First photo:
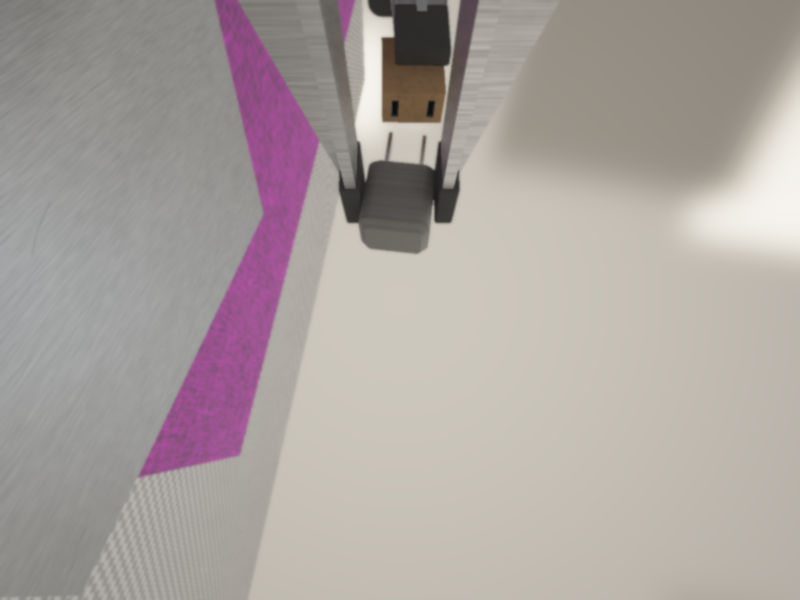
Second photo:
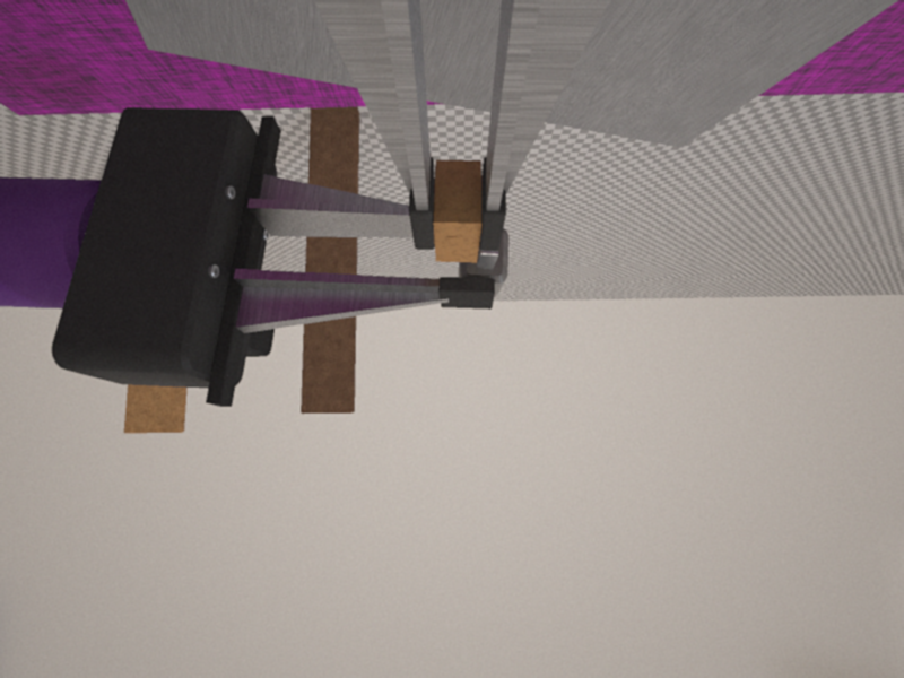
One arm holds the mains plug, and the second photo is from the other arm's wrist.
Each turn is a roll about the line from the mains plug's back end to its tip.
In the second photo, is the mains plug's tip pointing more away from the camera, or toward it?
toward
